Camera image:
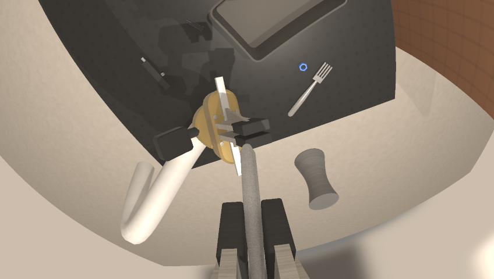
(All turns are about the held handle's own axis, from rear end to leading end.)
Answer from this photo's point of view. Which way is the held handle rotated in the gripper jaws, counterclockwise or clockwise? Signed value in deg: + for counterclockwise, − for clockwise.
19
